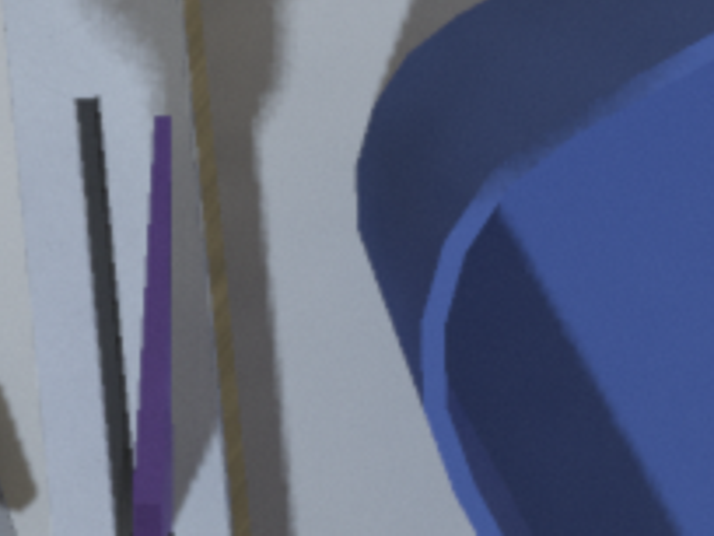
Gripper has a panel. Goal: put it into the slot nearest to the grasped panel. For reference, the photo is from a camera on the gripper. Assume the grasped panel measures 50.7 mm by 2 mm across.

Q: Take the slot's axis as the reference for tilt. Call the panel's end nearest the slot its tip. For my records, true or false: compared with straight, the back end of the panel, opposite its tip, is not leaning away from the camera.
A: False
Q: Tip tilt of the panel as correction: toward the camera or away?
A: As correction, the tip should be tilted 7° away from the camera.
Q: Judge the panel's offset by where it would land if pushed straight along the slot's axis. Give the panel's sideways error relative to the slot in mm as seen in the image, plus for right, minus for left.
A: +7 mm
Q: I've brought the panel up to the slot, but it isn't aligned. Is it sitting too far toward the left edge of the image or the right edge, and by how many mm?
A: The right edge, 7 mm
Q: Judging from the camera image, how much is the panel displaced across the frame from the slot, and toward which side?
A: 7 mm toward the right
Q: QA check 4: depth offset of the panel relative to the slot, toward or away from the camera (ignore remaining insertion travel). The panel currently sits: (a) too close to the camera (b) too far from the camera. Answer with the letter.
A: a
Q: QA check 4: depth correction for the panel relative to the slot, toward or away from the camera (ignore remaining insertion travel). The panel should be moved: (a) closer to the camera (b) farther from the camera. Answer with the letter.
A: b
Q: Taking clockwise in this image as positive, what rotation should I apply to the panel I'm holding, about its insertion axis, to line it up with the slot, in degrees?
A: -5°
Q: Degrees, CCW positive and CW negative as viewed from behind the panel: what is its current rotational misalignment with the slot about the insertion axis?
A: -5°
